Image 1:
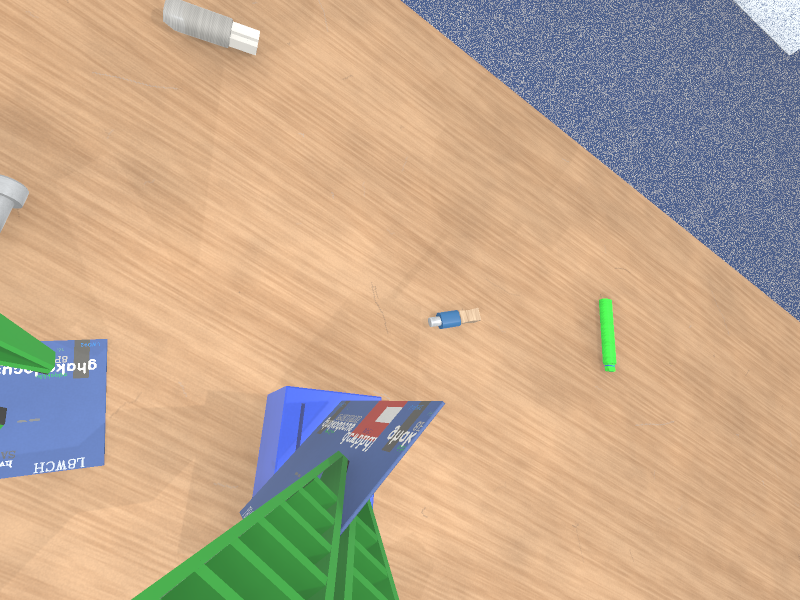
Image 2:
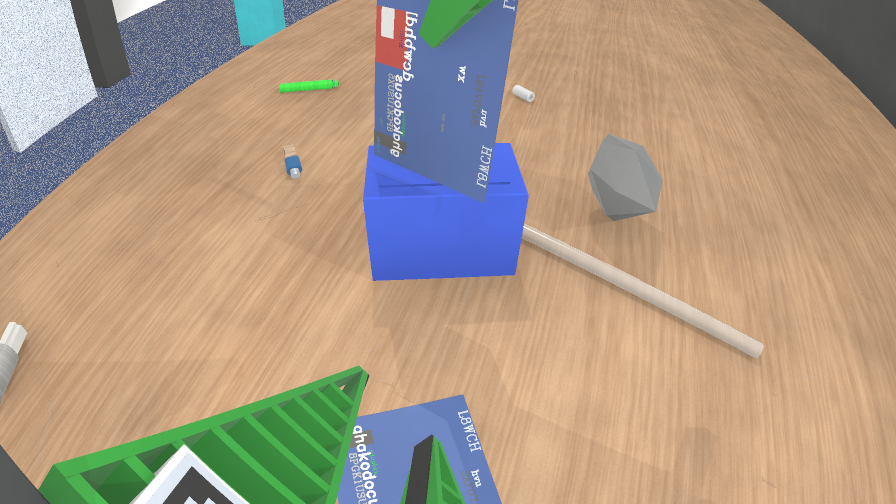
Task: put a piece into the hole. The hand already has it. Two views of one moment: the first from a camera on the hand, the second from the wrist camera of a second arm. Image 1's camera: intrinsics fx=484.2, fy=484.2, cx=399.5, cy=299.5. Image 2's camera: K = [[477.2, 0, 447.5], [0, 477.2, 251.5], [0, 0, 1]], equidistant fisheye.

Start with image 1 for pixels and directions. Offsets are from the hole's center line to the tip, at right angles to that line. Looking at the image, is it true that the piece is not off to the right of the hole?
Yes
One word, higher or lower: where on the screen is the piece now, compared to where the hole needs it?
higher
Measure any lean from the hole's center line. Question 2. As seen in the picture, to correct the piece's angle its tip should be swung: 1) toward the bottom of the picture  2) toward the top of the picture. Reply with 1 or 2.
1
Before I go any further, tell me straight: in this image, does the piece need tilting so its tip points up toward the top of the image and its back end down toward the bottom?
No
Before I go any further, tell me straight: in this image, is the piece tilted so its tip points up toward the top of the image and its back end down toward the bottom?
Yes
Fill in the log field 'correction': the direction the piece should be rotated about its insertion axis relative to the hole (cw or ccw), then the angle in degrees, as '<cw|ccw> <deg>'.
ccw 37
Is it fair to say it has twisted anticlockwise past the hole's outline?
No
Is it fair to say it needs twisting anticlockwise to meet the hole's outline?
Yes
